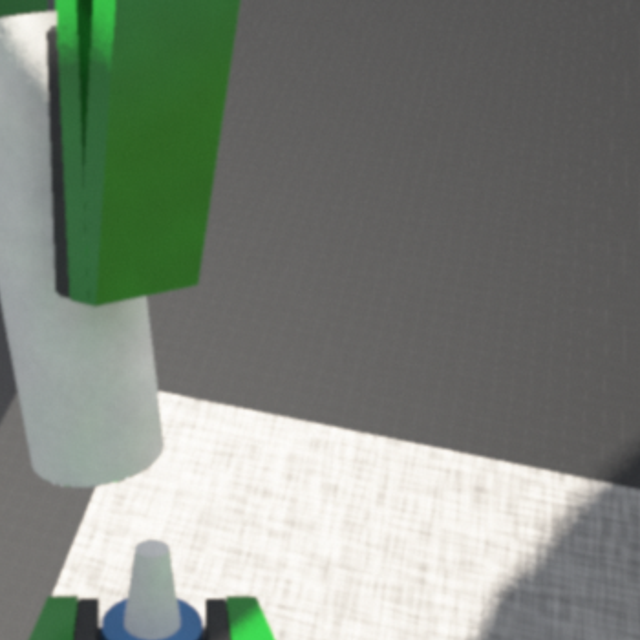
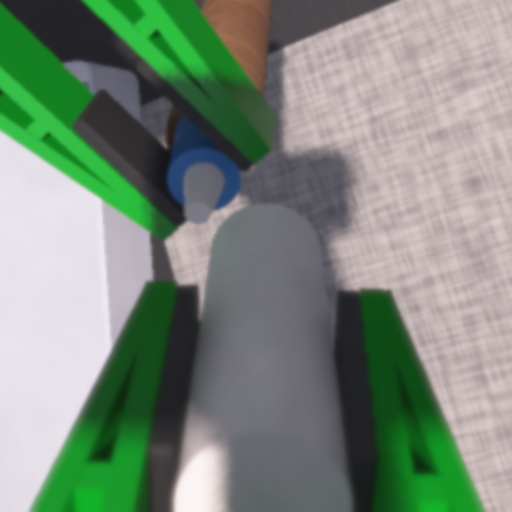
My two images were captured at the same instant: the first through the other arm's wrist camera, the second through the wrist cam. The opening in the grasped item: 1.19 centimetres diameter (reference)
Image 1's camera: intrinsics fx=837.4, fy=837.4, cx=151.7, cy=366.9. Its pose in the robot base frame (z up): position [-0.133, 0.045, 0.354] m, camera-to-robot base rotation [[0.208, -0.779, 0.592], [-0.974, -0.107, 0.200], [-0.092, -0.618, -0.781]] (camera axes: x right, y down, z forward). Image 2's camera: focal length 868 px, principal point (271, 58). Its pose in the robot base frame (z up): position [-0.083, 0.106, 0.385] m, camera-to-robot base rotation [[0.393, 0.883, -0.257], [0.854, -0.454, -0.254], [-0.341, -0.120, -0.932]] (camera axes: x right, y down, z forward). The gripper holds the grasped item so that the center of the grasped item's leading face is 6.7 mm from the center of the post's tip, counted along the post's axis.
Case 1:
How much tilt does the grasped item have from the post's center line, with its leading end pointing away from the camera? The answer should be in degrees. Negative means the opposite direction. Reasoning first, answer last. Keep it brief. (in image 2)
If it were straight, the grasped item would be seen about 35° from end-on
It's seen about 27° from end-on
Its back end leans 35 - 27 = 8° towards the camera, so its leading end points away from the camera
Answer: +8

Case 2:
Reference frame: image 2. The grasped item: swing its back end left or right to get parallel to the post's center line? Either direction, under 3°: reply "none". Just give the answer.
none

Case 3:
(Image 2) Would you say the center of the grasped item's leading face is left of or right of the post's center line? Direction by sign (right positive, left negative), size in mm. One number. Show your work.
Leading end at (265, 253), post at (197, 213)
Gap along the axis ≈ 6.7 mm
Pushed straight on, it lands at (267, 223)
Its miss has a component of 70.0 px right
Scale that way ≈ 7.6 px/mm
Offset = 70.0 / 7.6 = 9.2 mm
Answer: +9.2

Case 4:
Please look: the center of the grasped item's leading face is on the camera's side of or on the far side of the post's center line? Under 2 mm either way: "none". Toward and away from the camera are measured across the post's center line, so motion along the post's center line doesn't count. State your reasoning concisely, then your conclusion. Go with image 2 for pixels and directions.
Image 2: leading end at (265, 253), post at (197, 213)
Image 1: leading end at (98, 454), post at (152, 548)
Let g be the gap along the axis, d the offset away from image 2's camera, and s the offset to the right in image 2
s ≈ 9.2 mm
In image 2 it looks 3.3 mm out along the axis: 0.54 g + 0.84 d - 0.06 s = 3.3
In image 1 it looks 9.5 mm out along the axis: 0.87 g + 0.31 d + 0.39 s = 9.5
Solving: g = 6.7 mm, d = 0.3 mm
Answer: none
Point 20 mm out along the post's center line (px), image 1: (152, 352)
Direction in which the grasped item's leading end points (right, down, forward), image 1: [0.11, 0.92, 0.37]
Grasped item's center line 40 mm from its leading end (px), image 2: (263, 487)
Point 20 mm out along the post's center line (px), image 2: (178, 311)
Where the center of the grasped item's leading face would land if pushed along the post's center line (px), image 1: (99, 512)
